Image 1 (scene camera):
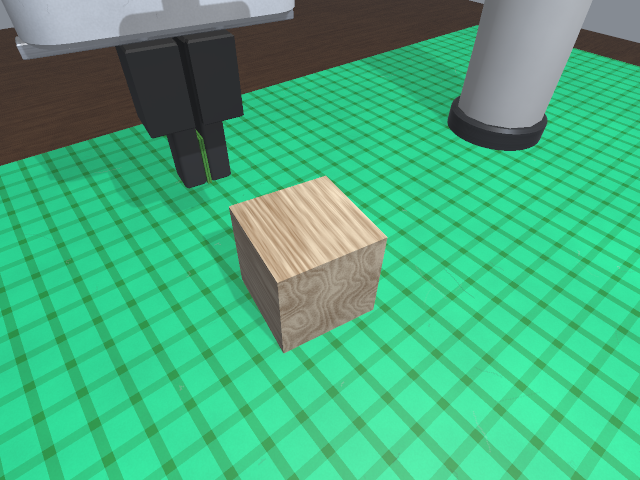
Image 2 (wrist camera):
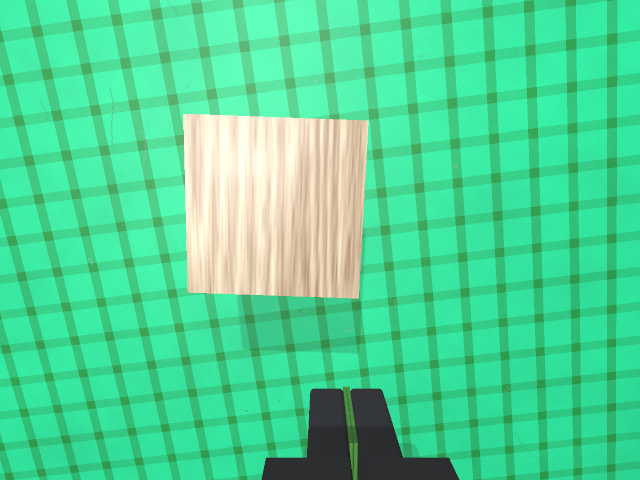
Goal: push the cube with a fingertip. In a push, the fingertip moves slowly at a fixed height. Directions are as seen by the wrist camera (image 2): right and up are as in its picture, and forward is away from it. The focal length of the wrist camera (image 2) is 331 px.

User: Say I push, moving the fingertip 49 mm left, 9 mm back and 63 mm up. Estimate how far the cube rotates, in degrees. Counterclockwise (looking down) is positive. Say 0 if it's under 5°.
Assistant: -24

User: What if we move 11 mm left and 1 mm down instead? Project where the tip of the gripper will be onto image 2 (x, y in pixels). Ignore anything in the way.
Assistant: [318, 412]

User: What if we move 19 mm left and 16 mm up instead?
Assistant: [297, 368]
